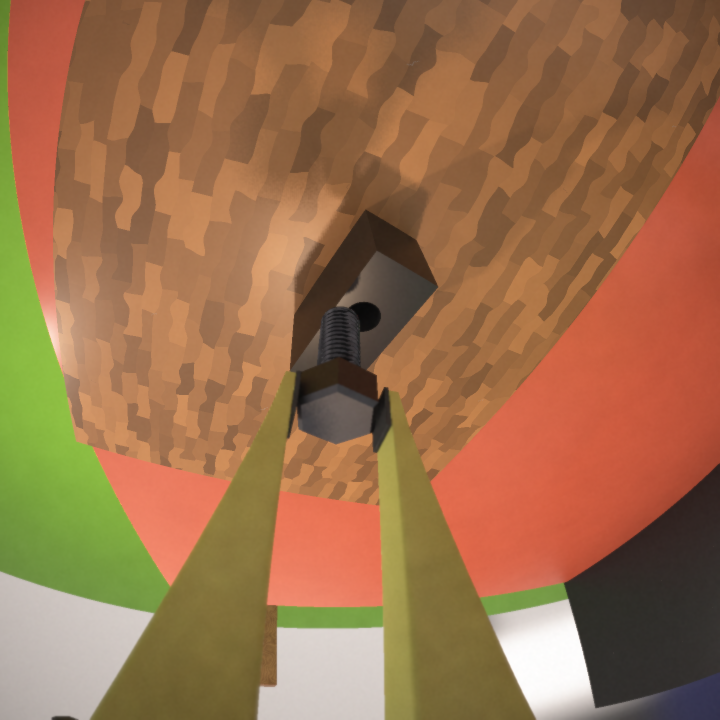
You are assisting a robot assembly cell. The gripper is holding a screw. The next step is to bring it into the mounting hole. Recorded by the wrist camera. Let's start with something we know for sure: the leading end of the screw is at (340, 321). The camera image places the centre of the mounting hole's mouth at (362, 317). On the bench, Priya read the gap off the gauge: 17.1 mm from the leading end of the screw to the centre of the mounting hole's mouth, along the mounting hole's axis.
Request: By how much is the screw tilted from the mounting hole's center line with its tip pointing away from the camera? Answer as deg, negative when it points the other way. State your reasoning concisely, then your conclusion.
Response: Tip at (340, 321)
50 mm back along its center line: (336, 413)
If it were straight, that would be at (347, 414)
The difference has a component of 2.1 px nearer to the camera
At about 2.06 px/mm, that's 2.1 / 2.06 = 1.0 mm
Its tail end leans asin(1.0 / 50) = 1° that way, so its tip points further from the camera
Answer: +1
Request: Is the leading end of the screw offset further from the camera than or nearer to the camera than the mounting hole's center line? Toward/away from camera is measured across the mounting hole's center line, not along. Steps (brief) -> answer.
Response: Tip at (340, 321), mounting hole at (362, 317)
Gap along the axis ≈ 17.1 mm
Pushed straight in, it lands at (338, 298)
Its miss has a component of 20.9 px nearer to the camera
Scale that way ≈ 1.82 px/mm
Offset = 20.9 / 1.82 = 11.5 mm
Answer: nearer
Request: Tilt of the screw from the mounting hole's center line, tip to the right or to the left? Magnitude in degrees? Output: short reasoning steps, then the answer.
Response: Tip at (340, 321)
50 mm back along its center line: (336, 413)
If it were straight, that would be at (347, 414)
The difference has a component of 10.2 px to the left
At about 3.15 px/mm, that's 10.2 / 3.15 = 3.2 mm
Its tail end leans asin(3.2 / 50) = 4° that way, so its tip points to the right
Answer: right, 4°
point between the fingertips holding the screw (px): (338, 393)
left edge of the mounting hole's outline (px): (344, 319)
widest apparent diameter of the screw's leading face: 35 px
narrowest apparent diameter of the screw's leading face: 29 px
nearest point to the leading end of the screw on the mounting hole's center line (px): (366, 340)
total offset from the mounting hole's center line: 15.1 mm
